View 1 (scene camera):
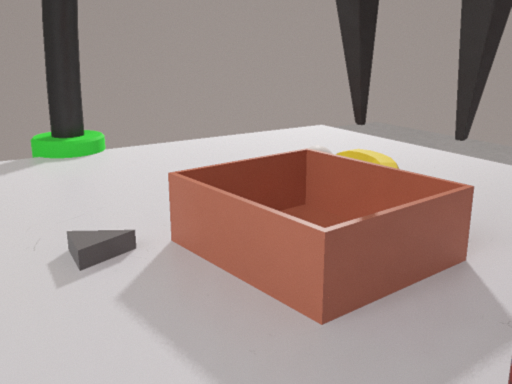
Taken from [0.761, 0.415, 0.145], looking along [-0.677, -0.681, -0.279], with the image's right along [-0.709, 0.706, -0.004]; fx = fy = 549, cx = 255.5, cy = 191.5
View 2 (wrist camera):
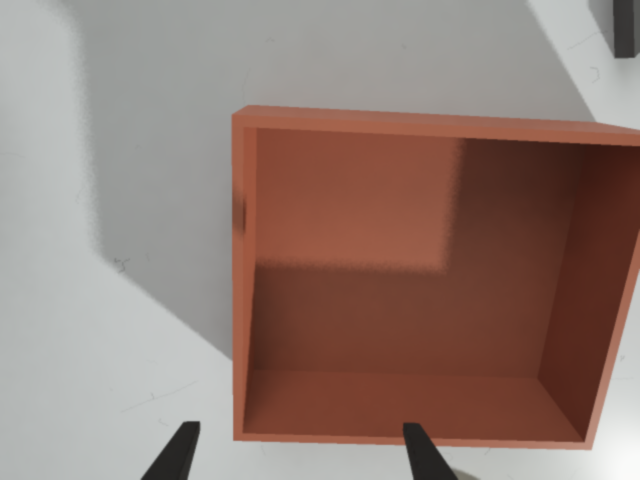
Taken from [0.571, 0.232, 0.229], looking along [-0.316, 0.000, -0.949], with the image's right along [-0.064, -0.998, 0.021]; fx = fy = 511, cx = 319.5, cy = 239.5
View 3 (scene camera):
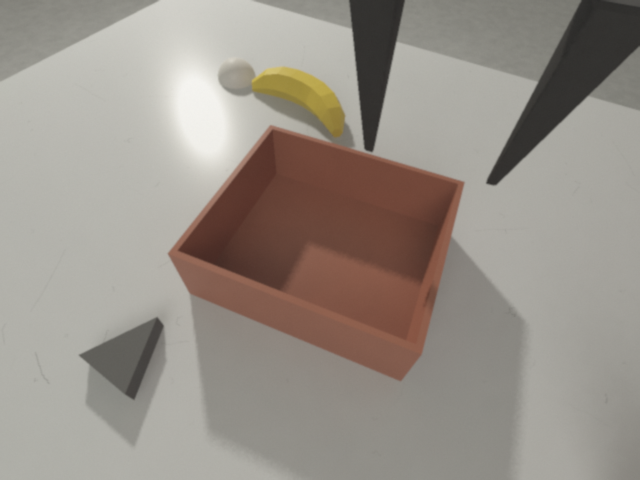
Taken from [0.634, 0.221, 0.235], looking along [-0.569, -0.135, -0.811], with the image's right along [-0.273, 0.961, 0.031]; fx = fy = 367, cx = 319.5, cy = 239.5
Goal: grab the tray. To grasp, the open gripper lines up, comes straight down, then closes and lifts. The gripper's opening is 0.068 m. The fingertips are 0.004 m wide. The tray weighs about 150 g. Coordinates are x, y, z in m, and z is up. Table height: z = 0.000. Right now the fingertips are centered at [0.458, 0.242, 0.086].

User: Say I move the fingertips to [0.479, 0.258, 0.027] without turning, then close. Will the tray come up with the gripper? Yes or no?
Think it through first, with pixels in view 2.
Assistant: Open fingertips: [184, 295] and [341, 298]
Their height above the table: 0.027 m
Way in: clear.
The fingers overlap it by 0.024 m from their tips.
Width at the pads: 0.003 m
Once gripped, the pads press on it head-on.
Weight: about 150 g
Center of mass: [416, 270], 0.076 m horizontally from the middle of where it's gripped
The pads can hold that.
Answer: Yes

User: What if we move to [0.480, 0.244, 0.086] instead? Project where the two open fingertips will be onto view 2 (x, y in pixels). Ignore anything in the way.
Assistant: [185, 368] and [396, 370]

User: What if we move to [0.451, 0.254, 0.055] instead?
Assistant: [190, 390] and [361, 391]

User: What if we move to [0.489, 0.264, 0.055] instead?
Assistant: [146, 305] and [329, 308]
